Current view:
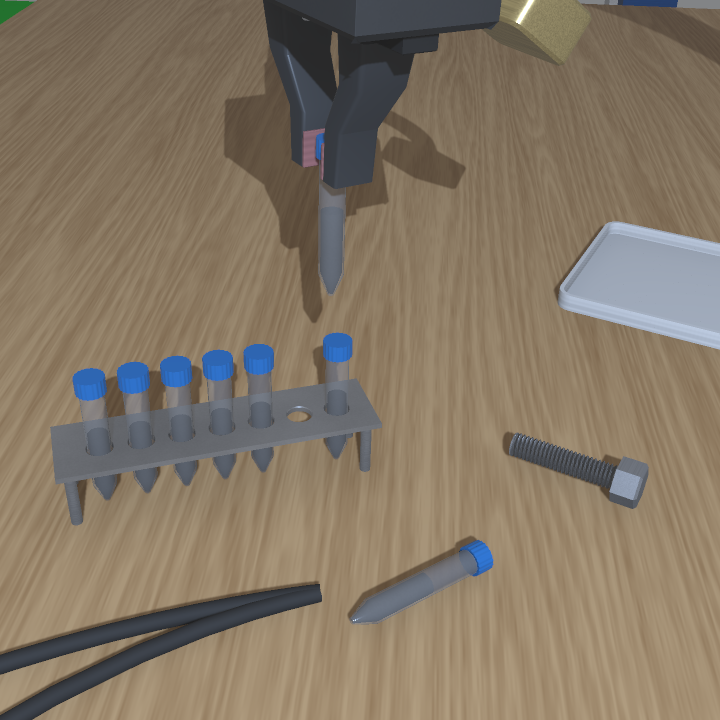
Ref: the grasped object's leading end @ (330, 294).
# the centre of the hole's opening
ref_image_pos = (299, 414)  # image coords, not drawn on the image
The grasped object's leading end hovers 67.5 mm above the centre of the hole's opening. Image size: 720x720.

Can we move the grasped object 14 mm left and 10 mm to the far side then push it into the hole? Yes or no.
No. Tilt the grasped object's top 3 degrees to the near side, pivoting on its bottom. Then make that move, and guide it straight in.

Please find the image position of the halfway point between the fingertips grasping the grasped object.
(331, 170)

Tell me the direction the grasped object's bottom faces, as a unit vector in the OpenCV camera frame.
[-0.03, 0.86, 0.51]

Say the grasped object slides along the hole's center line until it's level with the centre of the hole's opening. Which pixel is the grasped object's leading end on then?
(329, 426)
